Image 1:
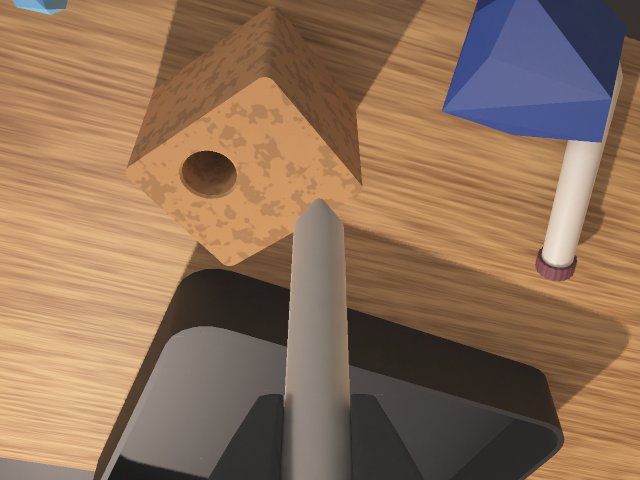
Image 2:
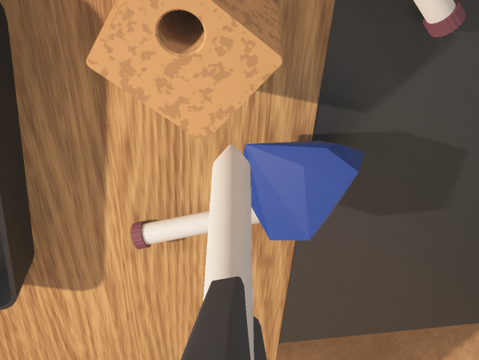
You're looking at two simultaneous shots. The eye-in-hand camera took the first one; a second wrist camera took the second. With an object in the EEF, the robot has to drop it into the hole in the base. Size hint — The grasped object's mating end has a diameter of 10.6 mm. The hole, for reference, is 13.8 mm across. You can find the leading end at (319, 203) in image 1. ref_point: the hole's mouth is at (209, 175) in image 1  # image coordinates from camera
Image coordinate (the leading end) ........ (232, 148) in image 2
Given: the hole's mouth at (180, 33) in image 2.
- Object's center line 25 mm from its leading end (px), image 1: (318, 281)
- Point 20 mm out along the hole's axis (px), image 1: (199, 225)
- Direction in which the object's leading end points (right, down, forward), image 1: [0.00, -0.64, 0.77]
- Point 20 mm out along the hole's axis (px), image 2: (172, 66)
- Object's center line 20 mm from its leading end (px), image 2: (230, 193)
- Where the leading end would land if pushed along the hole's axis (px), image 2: (234, 104)
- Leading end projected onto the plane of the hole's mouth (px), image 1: (318, 144)
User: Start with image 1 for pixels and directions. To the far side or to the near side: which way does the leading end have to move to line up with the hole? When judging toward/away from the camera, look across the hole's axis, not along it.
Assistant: Far side
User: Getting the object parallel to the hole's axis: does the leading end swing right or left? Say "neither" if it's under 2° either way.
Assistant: neither
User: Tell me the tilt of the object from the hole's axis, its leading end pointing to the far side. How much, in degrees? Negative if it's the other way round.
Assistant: 1.1
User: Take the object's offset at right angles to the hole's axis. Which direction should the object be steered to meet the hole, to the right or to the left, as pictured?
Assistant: It should be steered to the left.
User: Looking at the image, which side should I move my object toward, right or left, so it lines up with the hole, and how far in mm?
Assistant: Left, 26.2 mm
